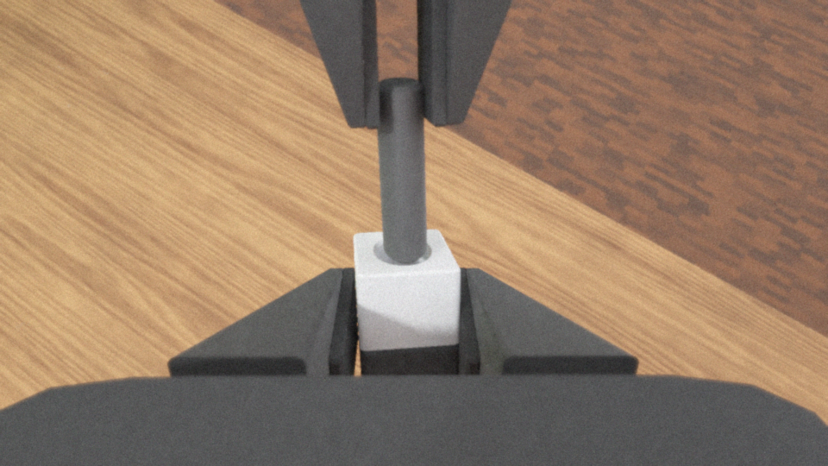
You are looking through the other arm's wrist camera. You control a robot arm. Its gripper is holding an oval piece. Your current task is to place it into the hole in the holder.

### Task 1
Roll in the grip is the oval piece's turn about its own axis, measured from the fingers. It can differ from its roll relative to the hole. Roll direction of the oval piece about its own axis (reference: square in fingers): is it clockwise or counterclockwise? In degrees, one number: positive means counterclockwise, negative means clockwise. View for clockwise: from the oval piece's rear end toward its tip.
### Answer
-3

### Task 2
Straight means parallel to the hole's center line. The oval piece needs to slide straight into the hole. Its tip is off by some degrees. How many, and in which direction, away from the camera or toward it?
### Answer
4 degrees, away from the camera.

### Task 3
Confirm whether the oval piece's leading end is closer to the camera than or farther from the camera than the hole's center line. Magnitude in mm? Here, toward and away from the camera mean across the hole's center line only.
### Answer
Closer, 2 mm

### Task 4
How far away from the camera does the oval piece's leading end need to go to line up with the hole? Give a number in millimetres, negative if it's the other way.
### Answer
+2

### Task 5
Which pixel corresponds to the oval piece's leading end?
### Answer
[405, 249]

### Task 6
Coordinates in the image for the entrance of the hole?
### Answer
[402, 249]

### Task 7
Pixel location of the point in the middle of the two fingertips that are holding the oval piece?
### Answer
[400, 121]

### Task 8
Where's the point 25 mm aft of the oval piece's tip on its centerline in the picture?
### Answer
[399, 109]

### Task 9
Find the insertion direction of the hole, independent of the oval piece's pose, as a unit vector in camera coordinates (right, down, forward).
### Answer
[0.02, 0.95, 0.30]

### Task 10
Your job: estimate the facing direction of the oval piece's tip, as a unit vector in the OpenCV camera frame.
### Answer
[0.03, 0.93, 0.36]

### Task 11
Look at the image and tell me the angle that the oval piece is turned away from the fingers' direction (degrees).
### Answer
4°

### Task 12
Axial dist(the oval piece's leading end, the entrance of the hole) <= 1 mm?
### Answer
Yes

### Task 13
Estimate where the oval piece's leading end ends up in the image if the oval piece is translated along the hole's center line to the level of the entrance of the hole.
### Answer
[405, 252]
